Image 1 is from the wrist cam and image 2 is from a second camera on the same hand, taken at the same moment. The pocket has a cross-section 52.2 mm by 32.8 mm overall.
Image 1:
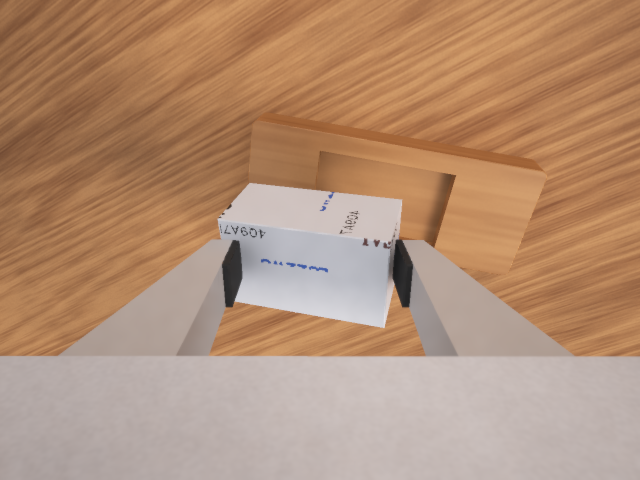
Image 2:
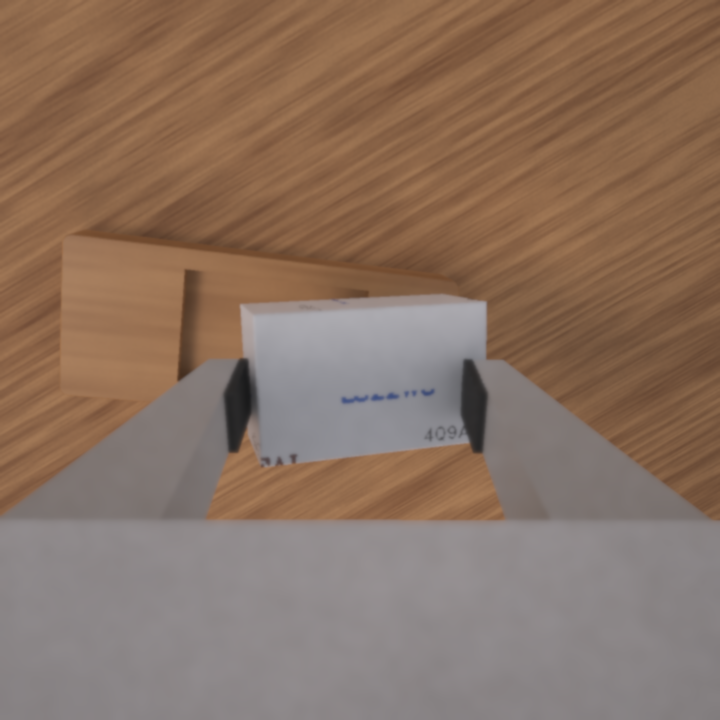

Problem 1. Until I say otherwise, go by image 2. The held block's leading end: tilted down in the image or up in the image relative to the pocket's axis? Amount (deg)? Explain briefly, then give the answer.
Leading end at [347, 362]
20 mm back along its center line: [371, 378]
If it were straight, that would be at [358, 388]
The difference has a component of 9.0 px up in the image
At about 4.3 px/mm, that's 9.0 / 4.3 = 2.1 mm
Its back end leans asin(2.1 / 20) = 6° that way, so its leading end points down in the image
=> Down, 6°
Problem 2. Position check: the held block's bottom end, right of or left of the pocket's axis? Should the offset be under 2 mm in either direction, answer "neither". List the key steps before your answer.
Leading end at [347, 362], pocket at [273, 336]
Gap along the axis ≈ 29.2 mm
Pushed straight in, it lands at [335, 334]
Its miss has a component of 62.2 px right
Scale that way ≈ 3.43 px/mm
Offset = 62.2 / 3.43 = 18.1 mm
=> Right
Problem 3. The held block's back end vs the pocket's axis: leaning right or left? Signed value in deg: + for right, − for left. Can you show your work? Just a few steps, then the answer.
Leading end at [347, 362]
20 mm back along its center line: [371, 378]
If it were straight, that would be at [358, 388]
The difference has a component of 12.7 px right
At about 4.49 px/mm, that's 12.7 / 4.49 = 2.8 mm
Its back end leans asin(2.8 / 20) = 8° that way, so its leading end points left
=> 8
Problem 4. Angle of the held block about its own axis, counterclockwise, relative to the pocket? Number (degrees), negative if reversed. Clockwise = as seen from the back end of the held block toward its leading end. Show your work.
Across its leading end, its midline runs from [345, 298] to [349, 423]
Matched to the pocket, that would run from [354, 299] to [340, 424]
So it's rolled about 8° counterclockwise
=> 8
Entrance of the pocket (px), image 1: [378, 202]
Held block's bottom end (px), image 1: [324, 231]
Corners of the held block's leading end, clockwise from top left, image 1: [250, 182], [402, 199], [395, 279], [259, 258]
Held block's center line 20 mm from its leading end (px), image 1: [306, 265]
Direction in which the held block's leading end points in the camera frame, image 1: [0.27, -0.54, 0.80]
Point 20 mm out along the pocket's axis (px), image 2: [273, 354]
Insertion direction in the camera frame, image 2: [-0.14, -0.28, 0.95]
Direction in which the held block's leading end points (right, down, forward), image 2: [-0.28, -0.17, 0.95]
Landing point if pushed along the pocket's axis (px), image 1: [333, 199]
